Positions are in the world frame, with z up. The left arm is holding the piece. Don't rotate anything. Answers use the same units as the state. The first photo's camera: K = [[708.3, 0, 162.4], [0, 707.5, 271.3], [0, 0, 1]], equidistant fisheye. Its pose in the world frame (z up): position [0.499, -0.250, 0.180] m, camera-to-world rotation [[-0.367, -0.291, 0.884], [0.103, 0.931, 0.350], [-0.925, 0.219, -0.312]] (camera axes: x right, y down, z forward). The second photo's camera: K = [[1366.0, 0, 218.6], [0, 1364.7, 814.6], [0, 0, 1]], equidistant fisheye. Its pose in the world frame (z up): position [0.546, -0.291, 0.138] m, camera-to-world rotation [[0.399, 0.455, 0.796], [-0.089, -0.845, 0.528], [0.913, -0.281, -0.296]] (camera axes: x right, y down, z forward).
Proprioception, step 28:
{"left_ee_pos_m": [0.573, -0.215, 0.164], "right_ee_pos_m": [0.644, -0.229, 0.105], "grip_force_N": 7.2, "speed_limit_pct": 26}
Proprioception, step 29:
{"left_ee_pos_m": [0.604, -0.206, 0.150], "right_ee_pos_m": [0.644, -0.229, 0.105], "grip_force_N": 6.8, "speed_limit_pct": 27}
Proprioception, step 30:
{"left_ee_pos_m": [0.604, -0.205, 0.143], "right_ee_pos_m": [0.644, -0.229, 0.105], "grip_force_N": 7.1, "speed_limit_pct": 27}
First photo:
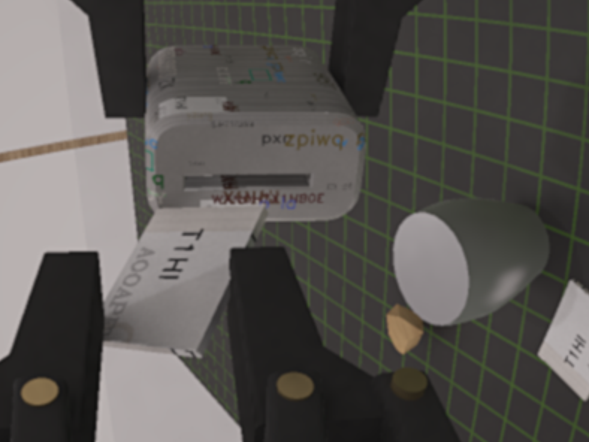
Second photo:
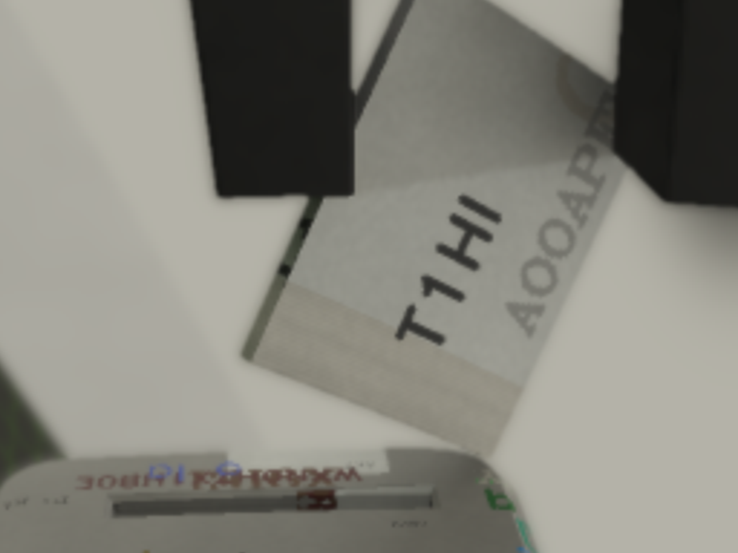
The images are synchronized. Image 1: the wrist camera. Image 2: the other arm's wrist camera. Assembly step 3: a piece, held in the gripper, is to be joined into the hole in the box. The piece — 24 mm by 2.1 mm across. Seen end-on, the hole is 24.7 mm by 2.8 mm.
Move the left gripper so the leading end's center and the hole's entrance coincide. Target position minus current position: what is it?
[0.002, -0.003, -0.009]

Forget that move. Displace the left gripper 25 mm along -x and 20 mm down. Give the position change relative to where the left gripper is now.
[-0.025, 0.000, -0.020]
